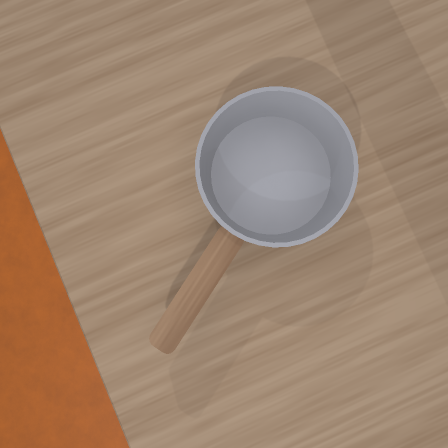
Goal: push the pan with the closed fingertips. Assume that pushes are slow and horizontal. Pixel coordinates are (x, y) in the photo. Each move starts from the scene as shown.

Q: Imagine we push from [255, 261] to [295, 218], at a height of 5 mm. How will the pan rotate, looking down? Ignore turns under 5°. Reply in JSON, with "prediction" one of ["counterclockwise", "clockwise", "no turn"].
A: {"prediction": "counterclockwise"}

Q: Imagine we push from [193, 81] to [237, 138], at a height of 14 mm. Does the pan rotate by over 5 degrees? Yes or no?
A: No

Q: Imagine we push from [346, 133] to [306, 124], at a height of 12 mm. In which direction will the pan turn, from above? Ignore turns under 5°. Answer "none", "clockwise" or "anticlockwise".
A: anticlockwise

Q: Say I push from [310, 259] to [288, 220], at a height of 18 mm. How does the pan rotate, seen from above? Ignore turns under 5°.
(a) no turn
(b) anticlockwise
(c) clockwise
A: a

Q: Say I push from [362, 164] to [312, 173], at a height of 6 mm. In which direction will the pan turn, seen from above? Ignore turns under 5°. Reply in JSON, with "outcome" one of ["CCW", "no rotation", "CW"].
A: {"outcome": "no rotation"}

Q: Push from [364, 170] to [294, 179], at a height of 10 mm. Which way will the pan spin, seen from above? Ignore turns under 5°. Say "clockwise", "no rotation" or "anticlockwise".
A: no rotation

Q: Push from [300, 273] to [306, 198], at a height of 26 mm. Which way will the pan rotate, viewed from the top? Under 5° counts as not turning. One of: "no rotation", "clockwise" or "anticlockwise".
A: anticlockwise

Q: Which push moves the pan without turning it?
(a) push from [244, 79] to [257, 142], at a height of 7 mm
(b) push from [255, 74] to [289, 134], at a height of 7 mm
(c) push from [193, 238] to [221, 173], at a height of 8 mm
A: (a)

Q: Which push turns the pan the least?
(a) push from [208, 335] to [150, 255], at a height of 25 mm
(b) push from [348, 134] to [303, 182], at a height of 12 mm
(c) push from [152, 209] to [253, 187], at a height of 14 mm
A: (c)
